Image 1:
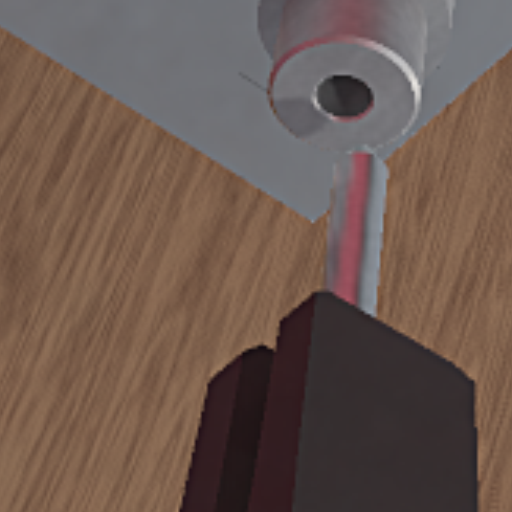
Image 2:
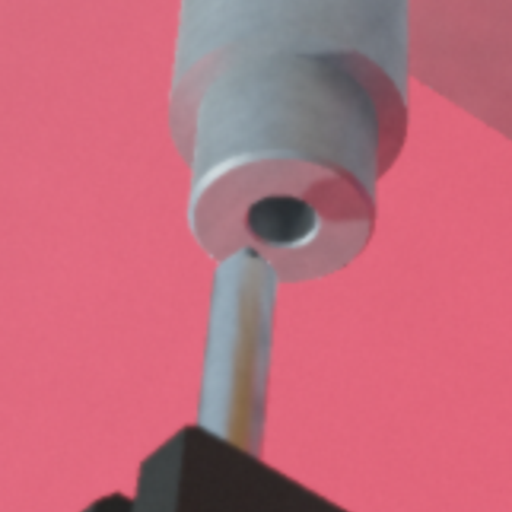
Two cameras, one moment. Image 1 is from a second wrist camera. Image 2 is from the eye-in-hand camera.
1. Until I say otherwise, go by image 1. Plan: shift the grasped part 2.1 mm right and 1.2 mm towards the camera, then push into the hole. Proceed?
No. That move goes the wrong way. Move the grasped part 2.1 mm left and 1.2 mm towards the camera. Then slide it straight in.
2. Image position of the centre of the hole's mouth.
[343, 98]
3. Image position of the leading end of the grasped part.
[363, 148]
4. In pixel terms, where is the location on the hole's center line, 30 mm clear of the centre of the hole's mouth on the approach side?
[299, 400]
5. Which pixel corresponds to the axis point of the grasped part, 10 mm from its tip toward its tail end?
[353, 245]
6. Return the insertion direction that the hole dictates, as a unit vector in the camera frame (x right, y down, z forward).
[0.04, -0.54, 0.84]
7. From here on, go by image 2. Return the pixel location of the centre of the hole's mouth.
[281, 221]
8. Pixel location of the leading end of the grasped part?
[248, 251]
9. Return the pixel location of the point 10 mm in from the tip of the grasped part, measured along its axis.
[236, 372]
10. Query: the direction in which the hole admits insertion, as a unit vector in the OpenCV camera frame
[0.01, -0.60, 0.80]
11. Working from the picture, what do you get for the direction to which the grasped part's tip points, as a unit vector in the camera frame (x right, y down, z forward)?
[0.02, -0.57, 0.82]
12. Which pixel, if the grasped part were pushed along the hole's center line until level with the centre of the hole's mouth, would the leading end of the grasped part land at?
[251, 205]
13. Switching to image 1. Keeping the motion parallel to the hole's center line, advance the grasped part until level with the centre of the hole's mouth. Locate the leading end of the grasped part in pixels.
[367, 113]
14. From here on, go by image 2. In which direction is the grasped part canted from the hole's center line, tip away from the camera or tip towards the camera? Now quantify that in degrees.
2° away
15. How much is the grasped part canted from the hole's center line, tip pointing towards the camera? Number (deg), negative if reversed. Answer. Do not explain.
-2
